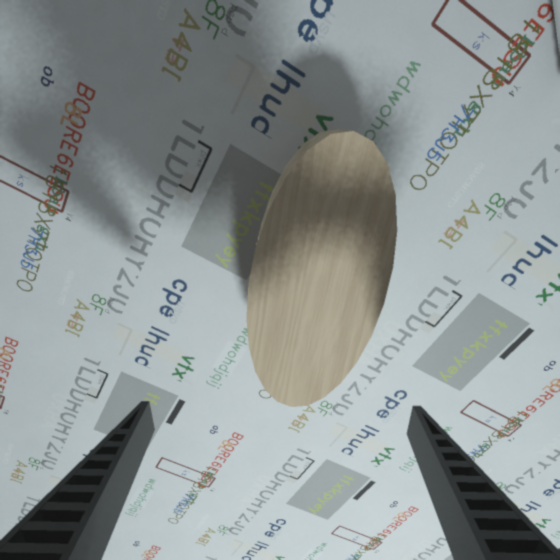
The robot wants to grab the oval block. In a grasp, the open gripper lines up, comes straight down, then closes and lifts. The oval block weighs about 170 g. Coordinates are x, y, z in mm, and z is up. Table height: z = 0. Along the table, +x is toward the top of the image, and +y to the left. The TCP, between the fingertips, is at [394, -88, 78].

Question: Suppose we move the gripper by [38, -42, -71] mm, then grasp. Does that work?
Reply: No.

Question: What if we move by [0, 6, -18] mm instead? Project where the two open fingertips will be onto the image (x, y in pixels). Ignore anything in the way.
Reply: [152, 385] and [382, 389]

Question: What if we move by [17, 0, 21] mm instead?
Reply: [122, 424] and [438, 430]

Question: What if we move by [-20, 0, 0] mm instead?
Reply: [159, 449] and [402, 453]

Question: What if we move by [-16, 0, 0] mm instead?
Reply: [157, 443] and [403, 447]

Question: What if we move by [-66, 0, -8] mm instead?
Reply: [177, 500] and [383, 504]

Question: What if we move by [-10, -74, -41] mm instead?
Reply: [321, 372] and [522, 375]

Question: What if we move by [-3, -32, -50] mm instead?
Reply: [243, 350] and [437, 352]
